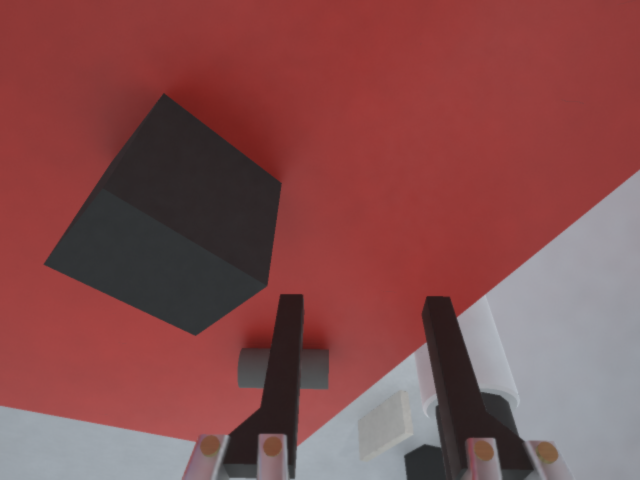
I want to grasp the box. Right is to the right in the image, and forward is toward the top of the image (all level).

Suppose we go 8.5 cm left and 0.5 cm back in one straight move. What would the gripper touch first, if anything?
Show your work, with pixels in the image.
Path of the gripper's tip: [363, 304] to [115, 310]
Height above the table: 11.1 cm to 11.1 cm
Nothing is in the way.
Answer: Nothing
